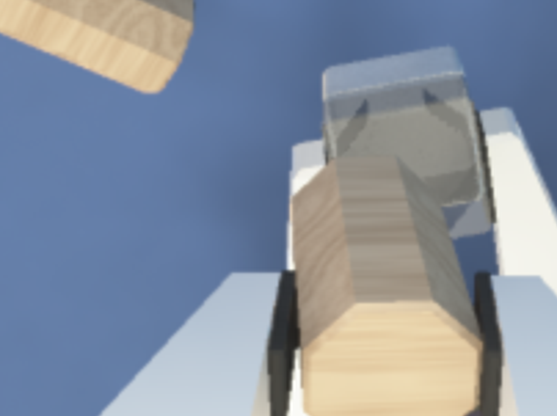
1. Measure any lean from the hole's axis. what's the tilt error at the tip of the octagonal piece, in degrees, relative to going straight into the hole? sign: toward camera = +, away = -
+2°
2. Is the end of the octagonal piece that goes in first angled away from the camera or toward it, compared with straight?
toward
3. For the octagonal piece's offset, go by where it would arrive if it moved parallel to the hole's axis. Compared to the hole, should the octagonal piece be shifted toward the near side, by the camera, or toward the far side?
Toward the far side, 6 mm.
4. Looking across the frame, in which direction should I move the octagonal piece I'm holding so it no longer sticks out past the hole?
To the right.
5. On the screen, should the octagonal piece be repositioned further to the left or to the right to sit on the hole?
It should be repositioned further to the right.
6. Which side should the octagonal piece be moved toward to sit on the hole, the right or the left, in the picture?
right
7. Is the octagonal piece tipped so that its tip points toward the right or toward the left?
Its tip points toward the left.
